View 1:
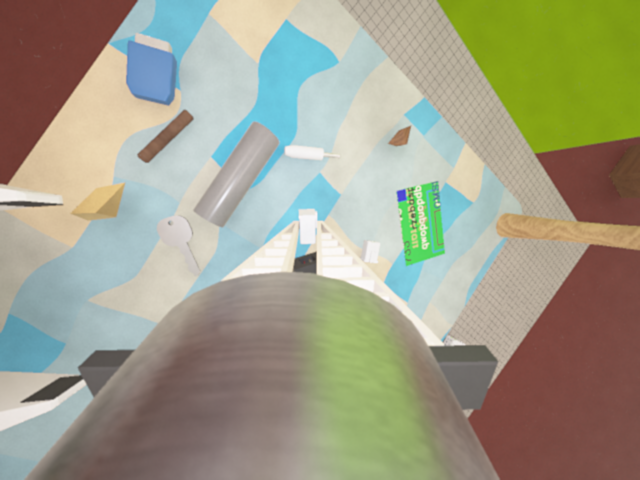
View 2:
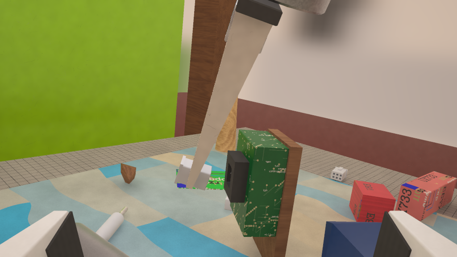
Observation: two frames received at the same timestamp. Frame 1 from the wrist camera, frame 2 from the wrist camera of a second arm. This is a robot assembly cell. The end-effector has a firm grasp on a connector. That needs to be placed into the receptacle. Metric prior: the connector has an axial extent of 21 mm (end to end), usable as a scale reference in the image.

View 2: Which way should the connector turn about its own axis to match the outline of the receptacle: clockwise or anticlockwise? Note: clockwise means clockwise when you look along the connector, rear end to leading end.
anticlockwise
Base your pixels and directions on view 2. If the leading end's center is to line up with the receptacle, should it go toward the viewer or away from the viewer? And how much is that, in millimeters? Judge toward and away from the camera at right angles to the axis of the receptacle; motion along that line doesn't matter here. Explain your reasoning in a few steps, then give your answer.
View 2: leading end at (208, 178), receptacle at (228, 175)
View 1: leading end at (307, 239), receptacle at (307, 259)
Let g be the gap along the axis, d the offset away from view 2's camera, and s the offset downward in view 2
s ≈ 2.4 mm
In view 2 it looks 13.8 mm out along the axis: 0.98 g + 0.22 d = 13.8
In view 1 it looks 3.8 mm across the axis (right is positive): 0.86 d - 0.52 s = 3.8
Solving: g = 12.8 mm, d = 5.9 mm
So: 5.9 mm toward
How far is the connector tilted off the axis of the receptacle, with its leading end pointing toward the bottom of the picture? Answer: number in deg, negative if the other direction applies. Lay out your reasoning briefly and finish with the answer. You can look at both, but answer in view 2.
Leading end at (208, 178)
20 mm back along its center line: (180, 169)
If it were straight, that would be at (178, 177)
The difference has a component of 8.0 px toward the top of the picture
At about 1.51 px/mm, that's 8.0 / 1.51 = 5.3 mm
Its rear end leans asin(5.3 / 20) = 15° that way, so its leading end points toward the bottom of the picture
So: +15
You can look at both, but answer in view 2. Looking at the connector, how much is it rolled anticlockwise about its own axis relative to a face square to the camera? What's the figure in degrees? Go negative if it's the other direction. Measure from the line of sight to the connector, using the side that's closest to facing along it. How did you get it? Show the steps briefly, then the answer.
Across its leading end, its midline runs from (205, 186) to (211, 169)
Square to the camera, that would run from (205, 188) to (211, 168)
So it's rolled about 33° clockwise
So: -33
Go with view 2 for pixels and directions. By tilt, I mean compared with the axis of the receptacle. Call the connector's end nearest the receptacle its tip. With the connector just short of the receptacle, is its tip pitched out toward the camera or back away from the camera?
Out toward the camera
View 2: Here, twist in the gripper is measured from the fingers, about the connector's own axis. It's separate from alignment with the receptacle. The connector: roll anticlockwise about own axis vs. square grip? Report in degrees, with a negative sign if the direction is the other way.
+4
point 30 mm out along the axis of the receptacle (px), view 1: (297, 219)
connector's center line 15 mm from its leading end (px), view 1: (307, 220)
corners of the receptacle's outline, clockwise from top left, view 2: (228, 162), (231, 168), (229, 188), (226, 182)
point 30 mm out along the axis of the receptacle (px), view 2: (183, 174)
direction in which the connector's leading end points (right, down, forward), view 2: [0.94, 0.31, 0.10]
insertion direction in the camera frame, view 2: [0.98, 0.06, 0.21]
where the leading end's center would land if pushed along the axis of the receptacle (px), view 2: (226, 178)
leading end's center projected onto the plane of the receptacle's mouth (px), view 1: (311, 256)
